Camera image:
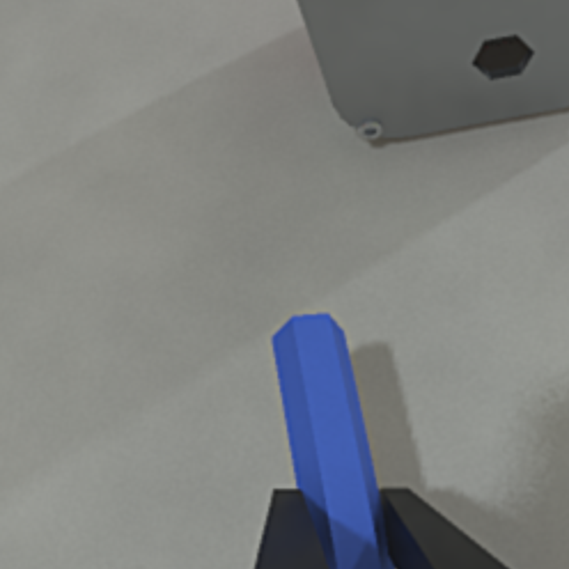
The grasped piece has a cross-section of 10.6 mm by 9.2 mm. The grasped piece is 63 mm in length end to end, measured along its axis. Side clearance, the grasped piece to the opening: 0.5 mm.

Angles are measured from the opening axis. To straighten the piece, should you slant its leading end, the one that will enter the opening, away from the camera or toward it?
toward
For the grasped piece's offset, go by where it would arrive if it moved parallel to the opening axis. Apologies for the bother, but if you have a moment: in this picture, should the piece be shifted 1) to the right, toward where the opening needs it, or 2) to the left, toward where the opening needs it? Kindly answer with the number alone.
1
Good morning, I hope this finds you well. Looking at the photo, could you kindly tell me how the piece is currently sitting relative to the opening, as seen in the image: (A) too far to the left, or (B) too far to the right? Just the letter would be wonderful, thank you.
A
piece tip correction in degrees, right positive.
6
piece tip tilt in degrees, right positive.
-6
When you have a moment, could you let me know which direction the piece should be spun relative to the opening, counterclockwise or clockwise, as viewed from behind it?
Counterclockwise
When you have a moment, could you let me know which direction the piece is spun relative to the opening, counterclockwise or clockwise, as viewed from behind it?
Clockwise
